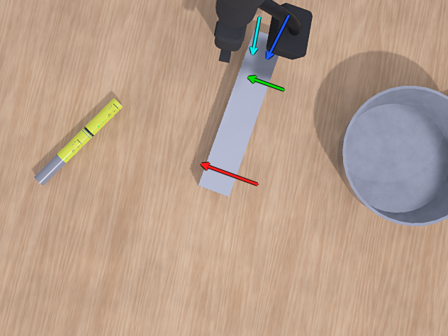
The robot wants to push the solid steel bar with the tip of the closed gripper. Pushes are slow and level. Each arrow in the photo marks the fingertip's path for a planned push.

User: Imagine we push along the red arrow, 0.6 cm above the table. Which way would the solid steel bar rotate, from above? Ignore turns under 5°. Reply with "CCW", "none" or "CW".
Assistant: CW
